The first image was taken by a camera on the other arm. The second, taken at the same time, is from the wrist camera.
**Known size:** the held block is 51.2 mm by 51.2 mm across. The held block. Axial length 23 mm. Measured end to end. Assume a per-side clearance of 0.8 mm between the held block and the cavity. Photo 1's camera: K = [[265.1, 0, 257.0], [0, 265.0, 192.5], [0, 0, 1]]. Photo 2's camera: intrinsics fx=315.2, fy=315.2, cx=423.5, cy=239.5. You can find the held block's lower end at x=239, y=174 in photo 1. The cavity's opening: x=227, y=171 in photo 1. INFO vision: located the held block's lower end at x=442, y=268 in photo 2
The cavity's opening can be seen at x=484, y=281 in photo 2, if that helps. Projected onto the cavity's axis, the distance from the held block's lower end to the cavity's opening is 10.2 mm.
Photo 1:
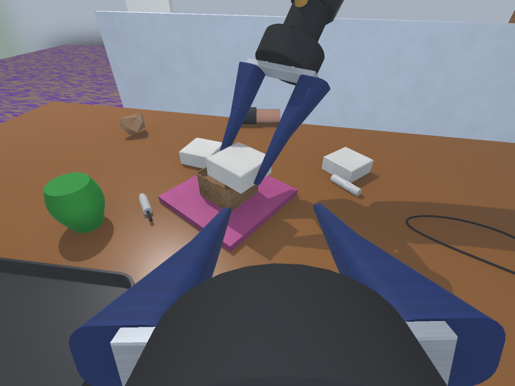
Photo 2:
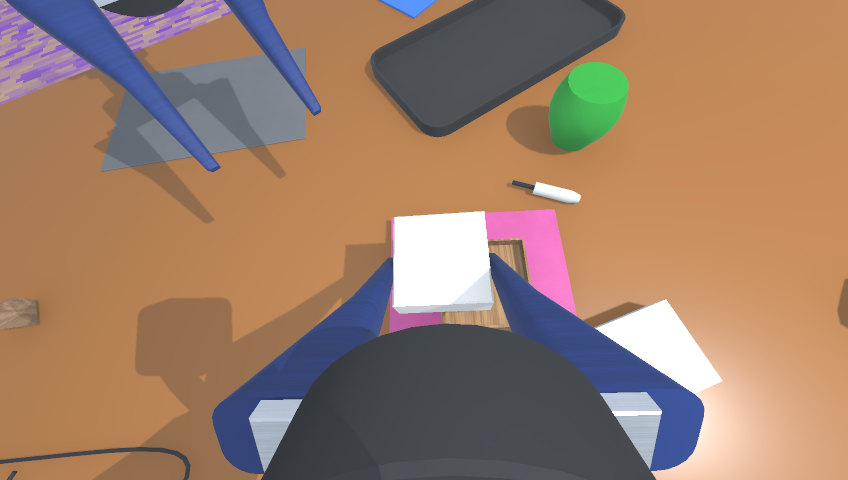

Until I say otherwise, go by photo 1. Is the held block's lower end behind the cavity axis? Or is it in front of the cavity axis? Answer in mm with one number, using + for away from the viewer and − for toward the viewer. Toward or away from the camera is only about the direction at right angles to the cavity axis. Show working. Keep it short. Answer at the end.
Photo 1: bottom at x=239, y=174, cavity at x=227, y=171
Photo 2: bottom at x=442, y=268, cavity at x=484, y=281
Let g be the gap along the axis, d the offset away from photo 1's camera, and s the offset to the right in photo 1
s ≈ 13.8 mm
In photo 1 it looks -4.1 mm out along the axis: 0.83 g + 0.55 d - 0.01 s = -4.1
In photo 2 it looks -25.6 mm across the axis (right is positive): 0.95 d - 0.3 s = -25.6
Solving: g = 10.2 mm, d = -22.6 mm
So: -22.6
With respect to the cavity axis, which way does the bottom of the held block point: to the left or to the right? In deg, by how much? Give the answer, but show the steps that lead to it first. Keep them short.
Bottom at x=239, y=174
20 mm back along its center line: x=239, y=159
If it were straight, that would be at x=239, y=159
The difference has a component of 0.4 px to the right
At about 0.92 px/mm, that's 0.4 / 0.92 = 0.4 mm
Its top leans asin(0.4 / 20) = 1° that way, so its bottom points to the left
So: Left, 1°
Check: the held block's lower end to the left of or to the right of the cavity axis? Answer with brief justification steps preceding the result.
Bottom at x=239, y=174, cavity at x=227, y=171
Gap along the axis ≈ 10.2 mm
Pushed straight in, it lands at x=239, y=181
Its miss has a component of 11.6 px to the right
Scale that way ≈ 0.84 px/mm
Offset = 11.6 / 0.84 = 13.8 mm
So: Right
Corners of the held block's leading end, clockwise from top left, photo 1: x=208, y=175, x=238, y=158, x=269, y=173, x=241, y=193
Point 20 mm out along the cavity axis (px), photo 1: x=226, y=157
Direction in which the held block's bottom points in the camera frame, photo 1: [-0.04, 0.77, 0.63]
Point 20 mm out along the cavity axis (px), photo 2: x=488, y=271
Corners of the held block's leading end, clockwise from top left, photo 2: x=401, y=233, x=479, y=228, x=488, y=308, x=401, y=312
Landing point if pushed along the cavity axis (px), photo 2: x=442, y=273
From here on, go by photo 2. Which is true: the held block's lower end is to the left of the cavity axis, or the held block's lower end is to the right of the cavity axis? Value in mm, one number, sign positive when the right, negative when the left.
-26.4
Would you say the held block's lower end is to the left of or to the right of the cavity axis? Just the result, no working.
Left
